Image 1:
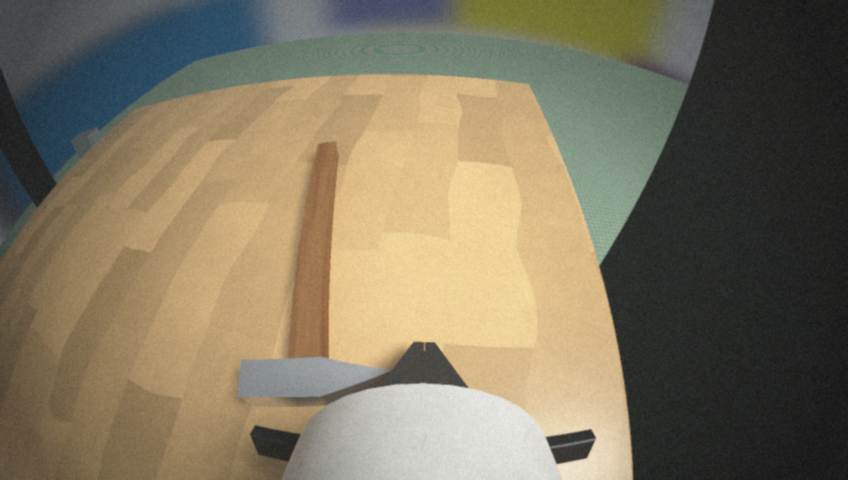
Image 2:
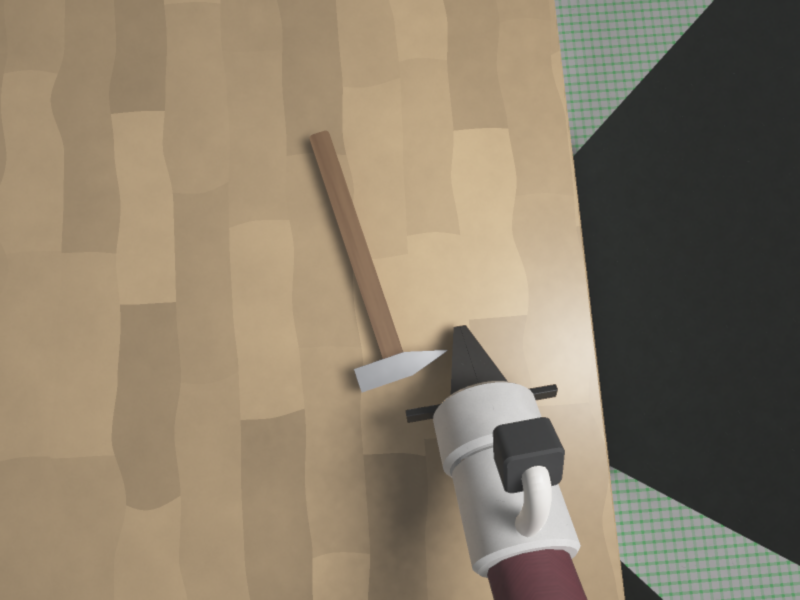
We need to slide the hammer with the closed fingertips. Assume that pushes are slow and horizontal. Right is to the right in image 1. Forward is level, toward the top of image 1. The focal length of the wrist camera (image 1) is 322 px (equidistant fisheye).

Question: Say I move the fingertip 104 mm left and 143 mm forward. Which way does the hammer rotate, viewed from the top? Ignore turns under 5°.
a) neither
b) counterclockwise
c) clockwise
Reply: b
